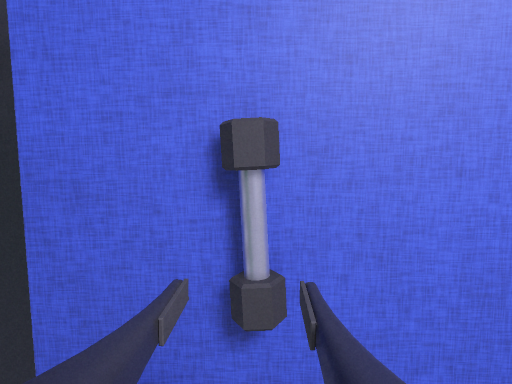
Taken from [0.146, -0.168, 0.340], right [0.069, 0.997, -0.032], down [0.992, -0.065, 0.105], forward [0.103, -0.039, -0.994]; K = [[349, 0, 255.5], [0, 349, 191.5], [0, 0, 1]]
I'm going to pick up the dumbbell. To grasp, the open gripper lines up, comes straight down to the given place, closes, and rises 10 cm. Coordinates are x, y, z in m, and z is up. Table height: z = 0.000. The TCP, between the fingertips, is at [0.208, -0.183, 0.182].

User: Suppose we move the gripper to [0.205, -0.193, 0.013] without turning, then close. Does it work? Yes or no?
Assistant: Yes

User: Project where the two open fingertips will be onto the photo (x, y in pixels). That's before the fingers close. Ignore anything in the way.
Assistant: [218, 218] and [272, 219]

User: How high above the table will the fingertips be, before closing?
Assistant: 0.013 m

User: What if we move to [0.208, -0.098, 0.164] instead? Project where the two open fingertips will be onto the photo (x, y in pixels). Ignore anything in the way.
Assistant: [360, 266] and [463, 268]

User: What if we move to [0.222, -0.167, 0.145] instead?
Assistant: [232, 287] and [322, 289]
